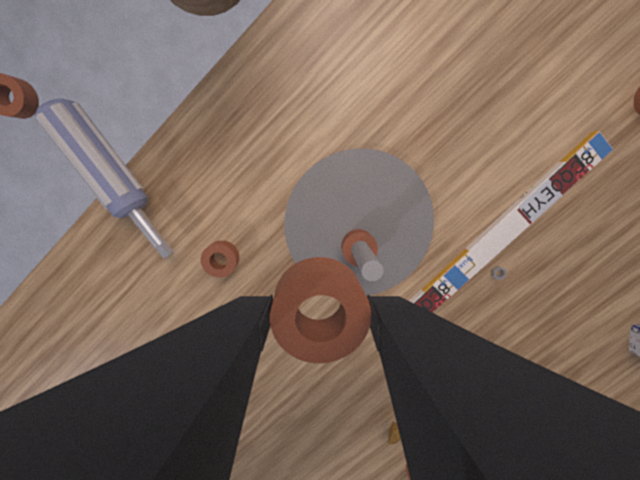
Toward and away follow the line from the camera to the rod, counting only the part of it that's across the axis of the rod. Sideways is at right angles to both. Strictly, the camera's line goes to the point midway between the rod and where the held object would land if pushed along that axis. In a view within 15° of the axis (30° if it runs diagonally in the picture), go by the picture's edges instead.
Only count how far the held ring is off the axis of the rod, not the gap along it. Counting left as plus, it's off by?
23.3 mm
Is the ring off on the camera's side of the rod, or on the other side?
the camera's side
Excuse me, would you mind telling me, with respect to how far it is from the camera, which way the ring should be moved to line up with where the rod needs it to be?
Farther from the camera
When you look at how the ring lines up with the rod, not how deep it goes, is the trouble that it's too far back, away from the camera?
No
